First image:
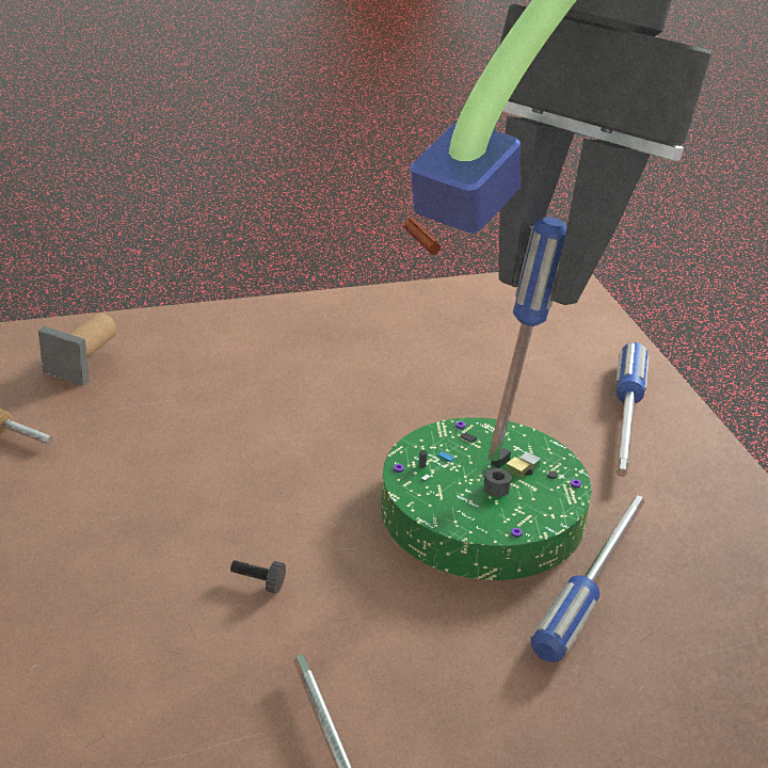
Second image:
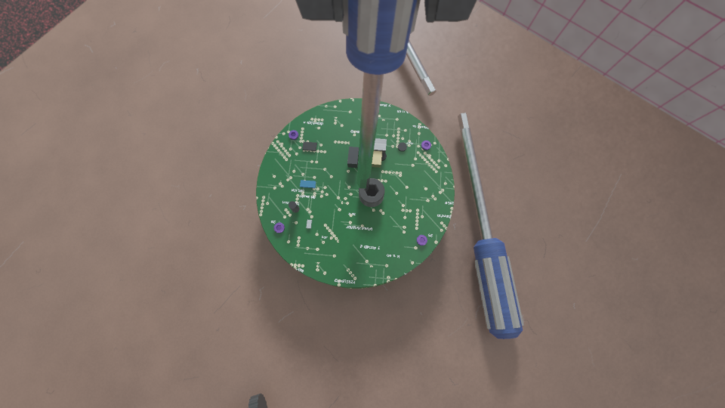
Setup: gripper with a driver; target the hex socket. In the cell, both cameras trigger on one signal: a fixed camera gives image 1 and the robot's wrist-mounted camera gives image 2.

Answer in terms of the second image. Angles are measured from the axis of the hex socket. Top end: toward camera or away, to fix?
toward
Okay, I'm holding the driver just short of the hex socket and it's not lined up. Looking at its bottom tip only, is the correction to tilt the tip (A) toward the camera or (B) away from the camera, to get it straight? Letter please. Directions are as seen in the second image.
B
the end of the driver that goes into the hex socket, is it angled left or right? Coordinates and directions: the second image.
left
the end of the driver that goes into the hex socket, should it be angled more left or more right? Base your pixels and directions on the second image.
right
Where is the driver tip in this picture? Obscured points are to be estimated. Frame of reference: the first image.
[493, 458]
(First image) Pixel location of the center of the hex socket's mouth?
[498, 475]
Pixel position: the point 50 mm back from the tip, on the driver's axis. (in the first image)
[515, 369]
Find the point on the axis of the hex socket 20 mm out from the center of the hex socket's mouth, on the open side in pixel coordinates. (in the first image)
[502, 442]
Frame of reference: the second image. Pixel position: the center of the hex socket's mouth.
[371, 190]
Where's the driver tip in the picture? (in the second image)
[363, 184]
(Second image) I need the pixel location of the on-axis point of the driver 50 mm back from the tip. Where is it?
[369, 118]
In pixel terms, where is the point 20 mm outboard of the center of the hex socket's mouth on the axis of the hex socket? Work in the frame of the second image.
[372, 176]
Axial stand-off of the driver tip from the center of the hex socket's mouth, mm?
8.1 mm
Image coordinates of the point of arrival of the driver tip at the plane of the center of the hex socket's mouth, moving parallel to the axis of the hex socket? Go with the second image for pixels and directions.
[363, 189]
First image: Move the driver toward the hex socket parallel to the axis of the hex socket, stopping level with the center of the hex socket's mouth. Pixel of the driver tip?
[491, 471]
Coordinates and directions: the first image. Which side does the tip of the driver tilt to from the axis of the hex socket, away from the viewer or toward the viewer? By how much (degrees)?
Toward, 6.1°
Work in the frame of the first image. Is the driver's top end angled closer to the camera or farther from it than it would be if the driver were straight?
It's angled farther from the camera.
